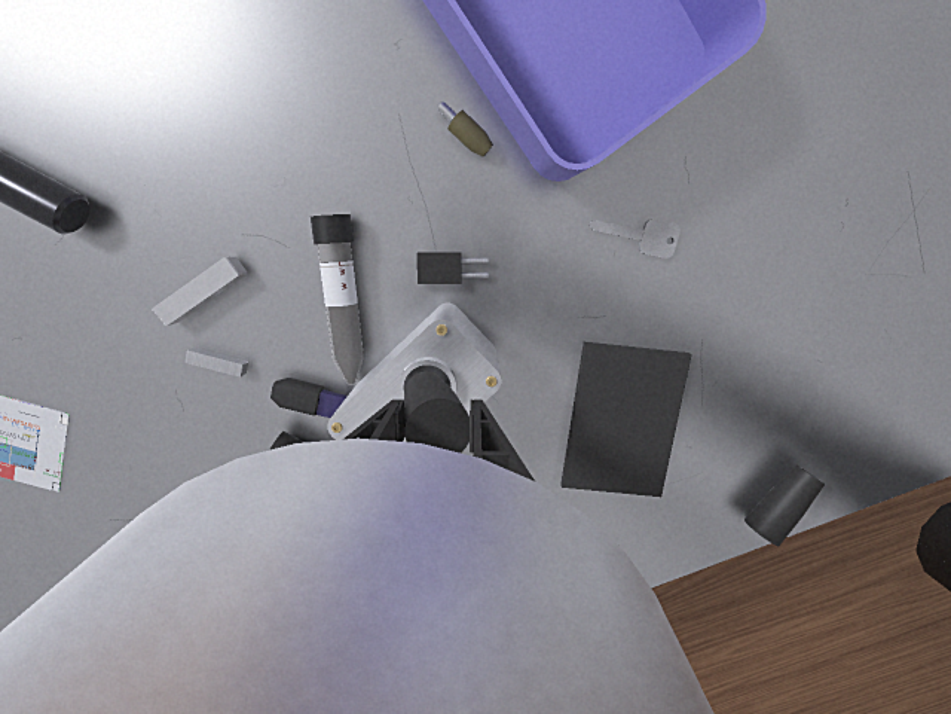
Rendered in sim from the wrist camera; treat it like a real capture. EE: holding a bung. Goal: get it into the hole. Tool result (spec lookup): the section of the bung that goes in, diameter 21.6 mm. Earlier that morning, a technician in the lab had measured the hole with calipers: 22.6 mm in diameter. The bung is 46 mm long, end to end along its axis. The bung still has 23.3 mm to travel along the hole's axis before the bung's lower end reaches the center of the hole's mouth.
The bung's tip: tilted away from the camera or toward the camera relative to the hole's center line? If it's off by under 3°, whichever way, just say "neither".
away
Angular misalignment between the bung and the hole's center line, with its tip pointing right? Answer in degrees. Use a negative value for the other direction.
-10
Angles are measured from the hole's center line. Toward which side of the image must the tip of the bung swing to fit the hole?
Right
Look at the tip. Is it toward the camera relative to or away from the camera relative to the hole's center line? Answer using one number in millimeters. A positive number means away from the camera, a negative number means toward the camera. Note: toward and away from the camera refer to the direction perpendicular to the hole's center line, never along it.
-6
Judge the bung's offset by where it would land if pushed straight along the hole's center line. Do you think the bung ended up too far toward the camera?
Yes
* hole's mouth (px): [427, 388]
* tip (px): [425, 391]
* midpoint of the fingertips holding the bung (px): [437, 417]
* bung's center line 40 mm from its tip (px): [436, 424]
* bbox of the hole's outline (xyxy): [403, 365, 451, 410]
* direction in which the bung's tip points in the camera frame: [-0.19, -0.23, 0.96]
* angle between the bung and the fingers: 11°
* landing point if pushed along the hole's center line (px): [430, 376]
